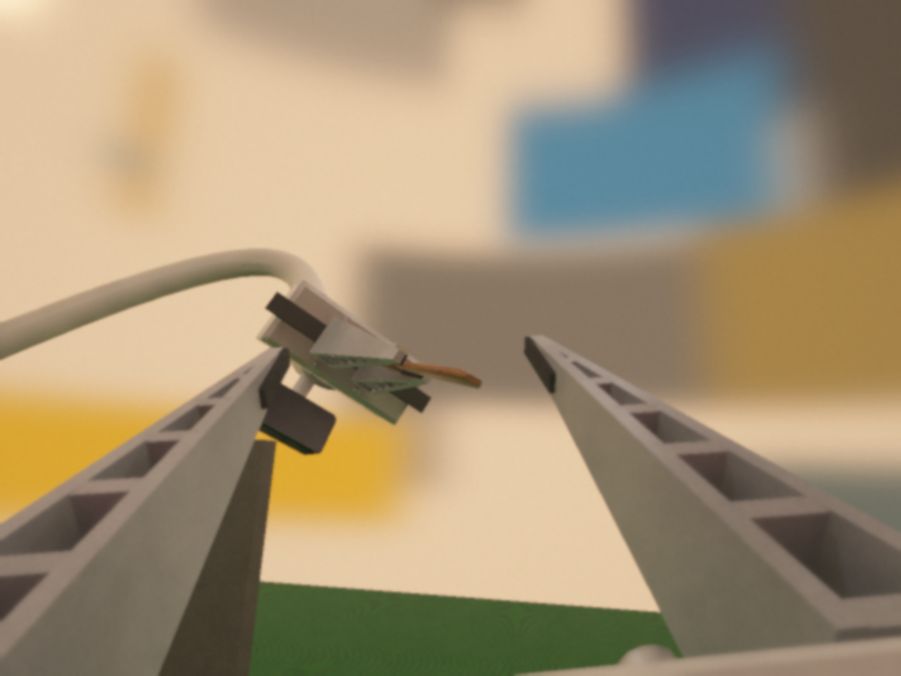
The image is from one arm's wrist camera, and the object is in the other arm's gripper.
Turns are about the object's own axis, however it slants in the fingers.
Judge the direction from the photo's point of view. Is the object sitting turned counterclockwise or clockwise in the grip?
counterclockwise
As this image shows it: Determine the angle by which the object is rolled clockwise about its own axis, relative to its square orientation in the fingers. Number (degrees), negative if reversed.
-7
